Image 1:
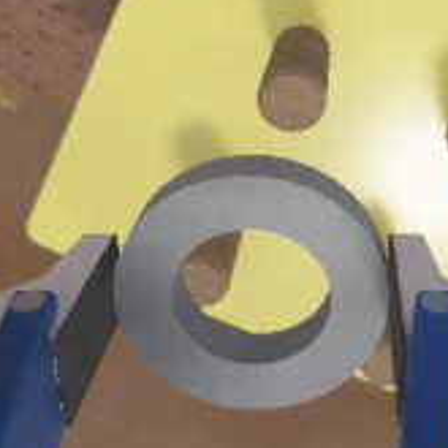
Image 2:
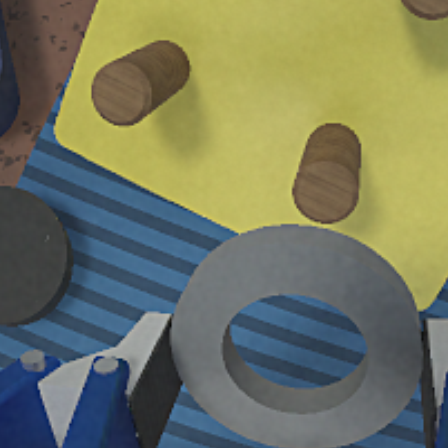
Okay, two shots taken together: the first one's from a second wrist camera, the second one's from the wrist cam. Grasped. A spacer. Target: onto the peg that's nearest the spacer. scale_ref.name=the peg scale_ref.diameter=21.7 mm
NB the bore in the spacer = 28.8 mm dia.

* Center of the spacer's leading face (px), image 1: (257, 270)
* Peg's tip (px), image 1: (291, 102)
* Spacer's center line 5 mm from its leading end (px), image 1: (254, 287)
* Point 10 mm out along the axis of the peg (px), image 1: (288, 115)
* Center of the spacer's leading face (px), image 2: (299, 333)
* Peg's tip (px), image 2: (325, 195)
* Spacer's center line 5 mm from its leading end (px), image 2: (296, 347)
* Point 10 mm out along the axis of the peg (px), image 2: (322, 207)
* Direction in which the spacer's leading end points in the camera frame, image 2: [0.00, -0.30, 0.95]
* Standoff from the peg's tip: 82 mm
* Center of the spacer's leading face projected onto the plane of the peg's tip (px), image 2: (324, 191)
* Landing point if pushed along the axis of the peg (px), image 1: (291, 106)
